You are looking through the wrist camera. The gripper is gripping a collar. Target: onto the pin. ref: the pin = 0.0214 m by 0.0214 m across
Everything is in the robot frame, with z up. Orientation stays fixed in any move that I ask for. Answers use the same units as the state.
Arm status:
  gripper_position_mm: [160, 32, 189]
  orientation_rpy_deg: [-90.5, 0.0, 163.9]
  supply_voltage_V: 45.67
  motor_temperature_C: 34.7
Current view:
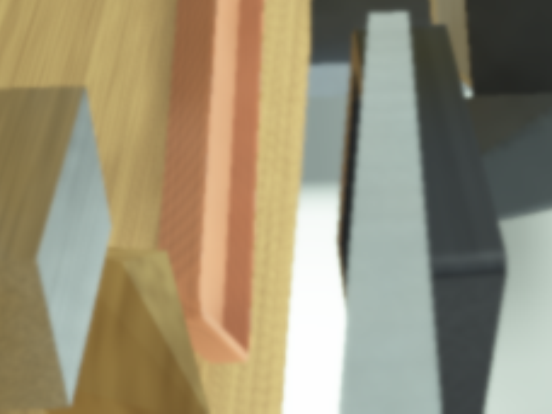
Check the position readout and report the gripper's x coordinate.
160 mm

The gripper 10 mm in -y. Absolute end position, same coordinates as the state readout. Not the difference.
[160, 22, 189]
